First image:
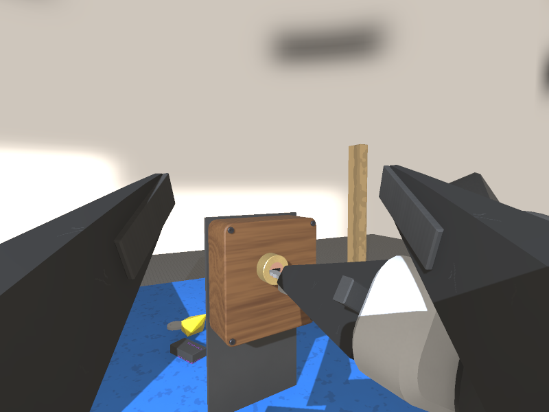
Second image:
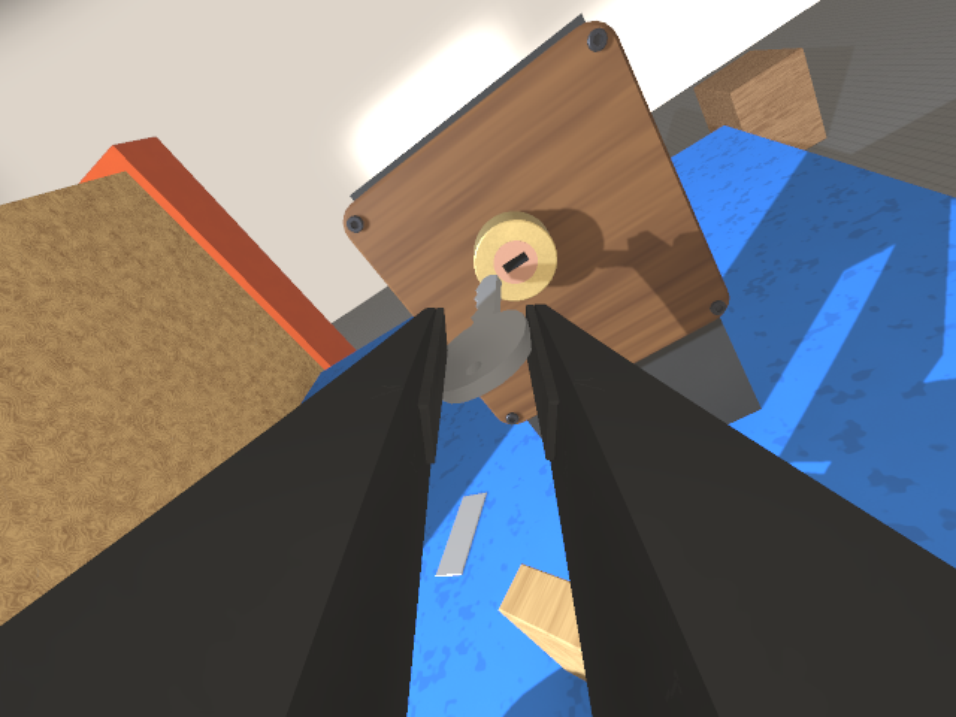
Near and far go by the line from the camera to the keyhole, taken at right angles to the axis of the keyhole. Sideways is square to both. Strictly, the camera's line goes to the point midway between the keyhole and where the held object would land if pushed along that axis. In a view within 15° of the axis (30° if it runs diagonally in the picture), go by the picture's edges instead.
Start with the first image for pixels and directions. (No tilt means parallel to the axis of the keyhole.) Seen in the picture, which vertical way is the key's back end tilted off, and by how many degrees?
Down, 4°
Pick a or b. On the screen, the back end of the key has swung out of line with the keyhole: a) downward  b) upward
a
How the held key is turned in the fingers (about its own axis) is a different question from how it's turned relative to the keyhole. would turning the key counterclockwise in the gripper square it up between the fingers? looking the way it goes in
no
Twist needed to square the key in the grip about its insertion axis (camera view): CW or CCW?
CW
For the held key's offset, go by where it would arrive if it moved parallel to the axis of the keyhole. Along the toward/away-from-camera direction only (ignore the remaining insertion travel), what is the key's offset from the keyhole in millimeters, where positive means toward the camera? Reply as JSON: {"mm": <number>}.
{"mm": 9}
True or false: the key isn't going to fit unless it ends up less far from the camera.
False
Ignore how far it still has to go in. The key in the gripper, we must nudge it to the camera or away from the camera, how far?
Away from the camera, 9 mm.
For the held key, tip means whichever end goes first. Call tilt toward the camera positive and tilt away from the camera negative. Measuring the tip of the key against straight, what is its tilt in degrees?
-4°
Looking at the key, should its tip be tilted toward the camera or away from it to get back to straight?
toward
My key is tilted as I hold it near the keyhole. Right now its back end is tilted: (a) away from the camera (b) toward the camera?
b
